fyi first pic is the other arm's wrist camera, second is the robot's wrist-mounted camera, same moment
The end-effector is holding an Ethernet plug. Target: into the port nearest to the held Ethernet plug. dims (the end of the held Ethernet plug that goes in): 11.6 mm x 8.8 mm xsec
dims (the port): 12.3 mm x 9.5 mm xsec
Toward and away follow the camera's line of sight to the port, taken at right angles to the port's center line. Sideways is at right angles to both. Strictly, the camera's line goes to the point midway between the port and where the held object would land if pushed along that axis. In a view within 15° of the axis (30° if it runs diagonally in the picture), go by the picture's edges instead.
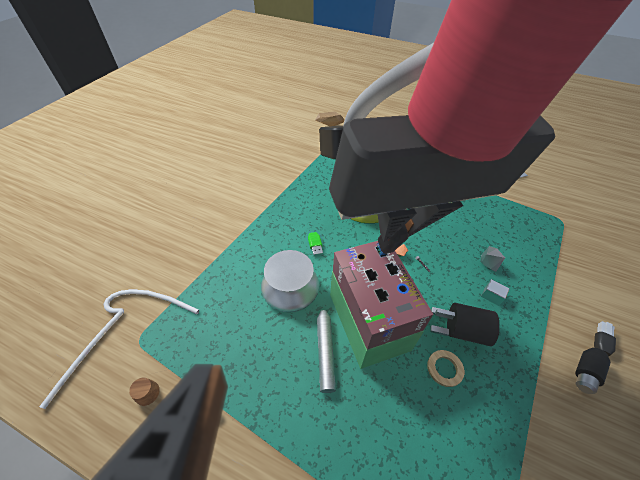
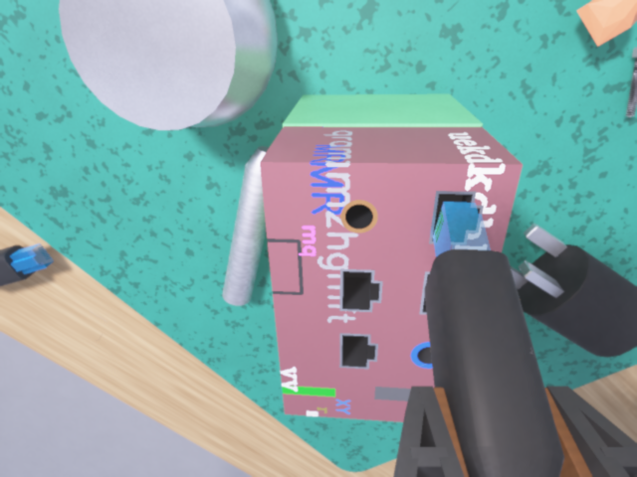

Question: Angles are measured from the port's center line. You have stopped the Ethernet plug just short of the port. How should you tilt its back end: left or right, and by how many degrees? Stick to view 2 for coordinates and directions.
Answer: Right, 10°
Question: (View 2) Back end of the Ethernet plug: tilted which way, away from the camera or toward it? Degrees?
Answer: Away from the camera, 18°
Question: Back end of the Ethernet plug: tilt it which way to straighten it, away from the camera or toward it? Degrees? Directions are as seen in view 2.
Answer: Toward the camera, 18°
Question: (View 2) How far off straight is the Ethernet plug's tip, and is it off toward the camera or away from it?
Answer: 18°, toward the camera
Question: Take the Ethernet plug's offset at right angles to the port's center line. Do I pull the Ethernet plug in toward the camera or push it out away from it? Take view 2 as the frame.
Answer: Push it out away from the camera, 0.8 mm.
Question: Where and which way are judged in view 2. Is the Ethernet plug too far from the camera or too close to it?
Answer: Too close to the camera, by 0.8 mm.
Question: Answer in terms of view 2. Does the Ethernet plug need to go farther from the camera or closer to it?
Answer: Farther from the camera, by 0.8 mm.
